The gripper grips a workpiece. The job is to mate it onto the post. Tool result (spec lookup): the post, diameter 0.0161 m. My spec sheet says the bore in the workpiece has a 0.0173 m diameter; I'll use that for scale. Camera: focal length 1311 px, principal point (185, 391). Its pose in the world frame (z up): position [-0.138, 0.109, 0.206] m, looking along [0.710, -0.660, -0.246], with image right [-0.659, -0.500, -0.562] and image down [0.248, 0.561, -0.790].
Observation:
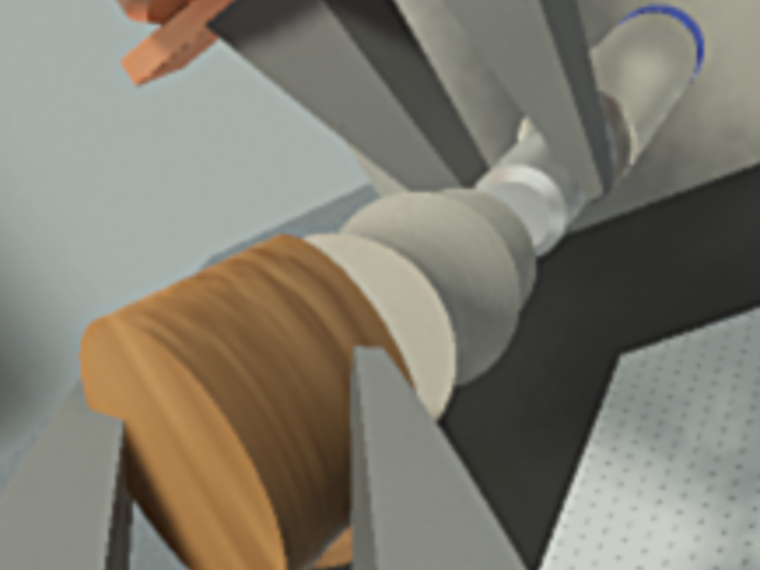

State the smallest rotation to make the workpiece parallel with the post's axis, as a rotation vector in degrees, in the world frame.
[-6, -1, -3]
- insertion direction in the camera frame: [0.45, -0.40, 0.80]
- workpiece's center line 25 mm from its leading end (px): (406, 301)
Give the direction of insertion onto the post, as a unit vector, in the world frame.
[0.17, -0.98, -0.13]
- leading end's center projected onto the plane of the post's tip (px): (510, 206)
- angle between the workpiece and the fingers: 38°
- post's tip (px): (513, 217)
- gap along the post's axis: 28.0 mm
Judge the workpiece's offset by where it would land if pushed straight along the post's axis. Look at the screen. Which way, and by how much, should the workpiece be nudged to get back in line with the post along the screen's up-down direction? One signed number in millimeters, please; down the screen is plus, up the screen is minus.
+1.7 mm
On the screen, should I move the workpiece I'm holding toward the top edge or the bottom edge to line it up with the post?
bottom
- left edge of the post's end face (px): (476, 211)
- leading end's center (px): (461, 262)
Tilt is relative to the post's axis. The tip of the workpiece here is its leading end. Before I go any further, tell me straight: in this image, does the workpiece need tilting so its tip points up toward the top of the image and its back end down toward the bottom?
Yes
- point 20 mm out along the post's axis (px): (479, 256)
